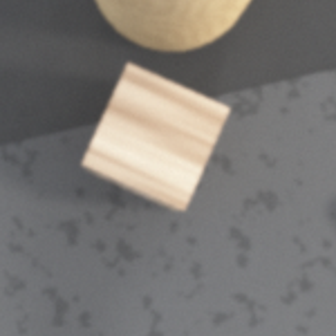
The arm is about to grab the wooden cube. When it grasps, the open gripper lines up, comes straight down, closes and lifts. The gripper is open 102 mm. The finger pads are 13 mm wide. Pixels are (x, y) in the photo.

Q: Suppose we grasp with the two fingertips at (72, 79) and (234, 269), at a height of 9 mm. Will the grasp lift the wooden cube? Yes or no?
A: Yes
